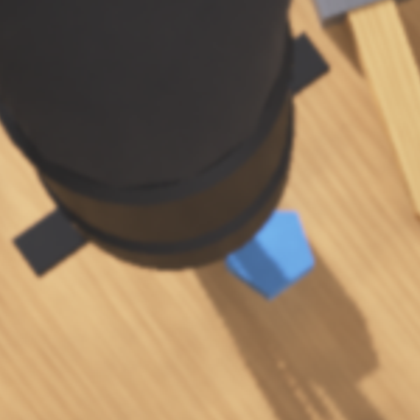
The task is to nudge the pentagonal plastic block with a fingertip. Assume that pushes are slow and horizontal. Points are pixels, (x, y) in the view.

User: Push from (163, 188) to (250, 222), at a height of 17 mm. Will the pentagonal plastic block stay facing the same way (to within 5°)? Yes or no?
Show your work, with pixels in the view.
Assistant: In the view, it goes mostly right.
The center of mass is at (269, 253).
The push's line passes above the center of mass.
Pushing right, above the center of mass, turns it clockwise.
Answer: No
